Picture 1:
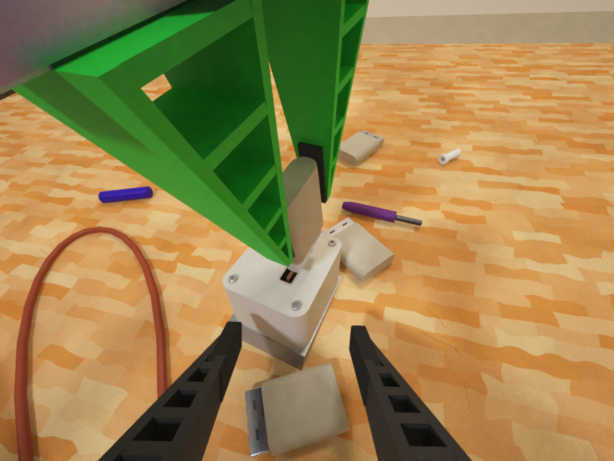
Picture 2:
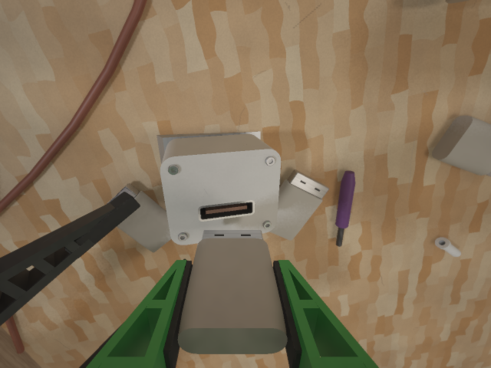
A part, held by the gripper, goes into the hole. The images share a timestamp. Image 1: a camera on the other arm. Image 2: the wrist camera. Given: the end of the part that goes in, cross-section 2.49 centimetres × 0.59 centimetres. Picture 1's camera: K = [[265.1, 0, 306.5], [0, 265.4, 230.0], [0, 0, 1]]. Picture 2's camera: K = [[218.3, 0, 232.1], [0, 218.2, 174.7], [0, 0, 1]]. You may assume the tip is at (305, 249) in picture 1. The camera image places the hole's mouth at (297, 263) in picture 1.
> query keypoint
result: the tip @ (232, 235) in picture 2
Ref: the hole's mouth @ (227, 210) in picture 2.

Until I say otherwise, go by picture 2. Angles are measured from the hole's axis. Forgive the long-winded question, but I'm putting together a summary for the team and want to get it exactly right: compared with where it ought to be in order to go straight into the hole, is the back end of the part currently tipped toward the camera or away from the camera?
Toward
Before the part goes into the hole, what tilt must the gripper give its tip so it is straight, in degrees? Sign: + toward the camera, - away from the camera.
+3.6°
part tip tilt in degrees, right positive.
10.9
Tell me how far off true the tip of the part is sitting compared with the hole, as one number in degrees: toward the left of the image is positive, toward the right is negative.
-10.9°
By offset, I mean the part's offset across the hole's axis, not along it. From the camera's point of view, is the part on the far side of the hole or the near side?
The far side
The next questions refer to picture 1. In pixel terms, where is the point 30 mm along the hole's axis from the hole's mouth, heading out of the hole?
(294, 217)
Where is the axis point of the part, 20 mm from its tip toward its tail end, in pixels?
(299, 223)
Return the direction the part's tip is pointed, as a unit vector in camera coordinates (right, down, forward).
[0.11, 0.60, 0.79]
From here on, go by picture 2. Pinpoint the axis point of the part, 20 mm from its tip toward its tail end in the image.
(232, 271)
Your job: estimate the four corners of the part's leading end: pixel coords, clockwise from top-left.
(203, 229), (261, 229), (260, 240), (204, 240)
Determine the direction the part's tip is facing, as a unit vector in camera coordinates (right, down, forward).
[0.00, -0.37, 0.93]
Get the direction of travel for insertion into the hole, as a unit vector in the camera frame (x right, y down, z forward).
[-0.20, -0.38, 0.91]
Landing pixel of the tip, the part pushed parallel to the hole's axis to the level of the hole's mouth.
(227, 219)
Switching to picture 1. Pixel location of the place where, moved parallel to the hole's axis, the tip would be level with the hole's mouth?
(305, 266)
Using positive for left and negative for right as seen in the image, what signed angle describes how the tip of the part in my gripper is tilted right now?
-6.2°
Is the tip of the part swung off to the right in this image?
Yes.
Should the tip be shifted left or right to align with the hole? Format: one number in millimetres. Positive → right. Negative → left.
-4
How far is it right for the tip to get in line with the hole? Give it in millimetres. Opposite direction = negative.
-4
